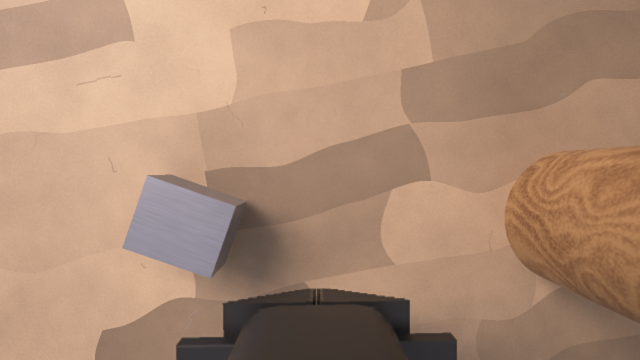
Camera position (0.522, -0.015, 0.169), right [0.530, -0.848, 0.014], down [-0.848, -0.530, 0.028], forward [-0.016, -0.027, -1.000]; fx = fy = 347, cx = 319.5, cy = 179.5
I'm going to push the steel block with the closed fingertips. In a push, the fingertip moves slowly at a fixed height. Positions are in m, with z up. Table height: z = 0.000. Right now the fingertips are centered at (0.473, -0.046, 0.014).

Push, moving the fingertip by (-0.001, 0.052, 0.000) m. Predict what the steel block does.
It slides along with almost no turn.

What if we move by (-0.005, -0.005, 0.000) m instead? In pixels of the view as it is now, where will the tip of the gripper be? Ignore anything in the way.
(320, 315)

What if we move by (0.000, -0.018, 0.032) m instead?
(358, 356)

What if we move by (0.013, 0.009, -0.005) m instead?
(315, 261)
